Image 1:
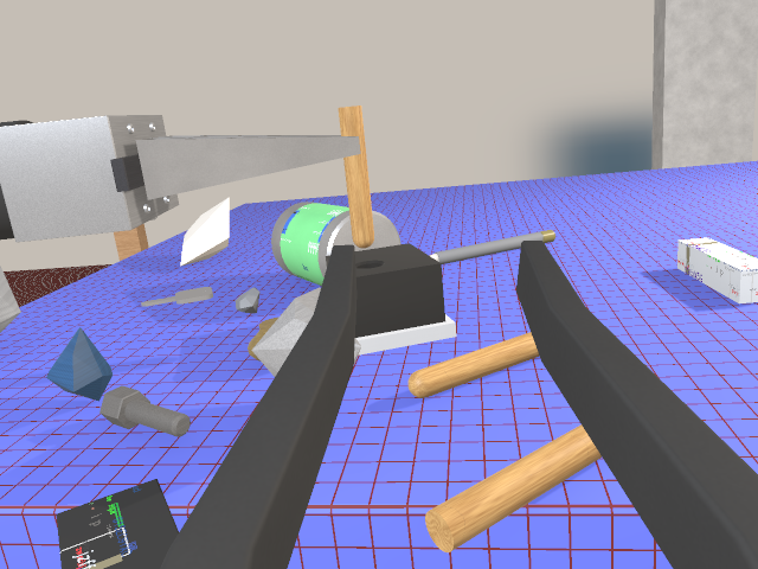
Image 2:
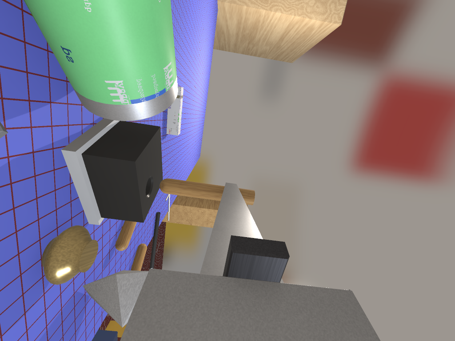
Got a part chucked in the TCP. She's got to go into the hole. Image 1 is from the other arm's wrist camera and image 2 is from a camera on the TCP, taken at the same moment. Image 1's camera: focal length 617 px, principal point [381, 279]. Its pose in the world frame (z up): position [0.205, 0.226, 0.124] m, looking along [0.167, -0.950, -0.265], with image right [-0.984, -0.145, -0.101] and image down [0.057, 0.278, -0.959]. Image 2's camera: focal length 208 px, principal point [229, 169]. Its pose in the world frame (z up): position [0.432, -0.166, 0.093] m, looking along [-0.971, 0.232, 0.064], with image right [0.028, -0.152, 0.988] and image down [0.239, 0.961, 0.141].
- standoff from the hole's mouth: 8.8 mm
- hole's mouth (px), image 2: [149, 186]
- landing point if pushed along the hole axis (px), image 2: [148, 183]
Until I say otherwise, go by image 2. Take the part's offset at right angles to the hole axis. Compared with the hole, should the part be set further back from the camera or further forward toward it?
Further back
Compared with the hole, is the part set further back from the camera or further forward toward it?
Further forward
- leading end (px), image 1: [364, 247]
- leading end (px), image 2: [160, 184]
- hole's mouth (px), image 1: [369, 264]
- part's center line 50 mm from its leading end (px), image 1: [355, 157]
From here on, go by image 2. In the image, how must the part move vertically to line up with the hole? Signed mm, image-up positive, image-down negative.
-2.5 mm
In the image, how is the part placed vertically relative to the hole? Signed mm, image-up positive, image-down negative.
+2.5 mm
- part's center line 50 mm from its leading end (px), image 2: [221, 193]
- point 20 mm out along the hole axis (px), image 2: [174, 190]
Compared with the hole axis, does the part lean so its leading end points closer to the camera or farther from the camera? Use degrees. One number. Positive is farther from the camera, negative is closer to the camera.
0
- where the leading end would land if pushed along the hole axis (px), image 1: [366, 263]
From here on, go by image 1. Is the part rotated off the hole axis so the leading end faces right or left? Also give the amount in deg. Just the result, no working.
0 degrees
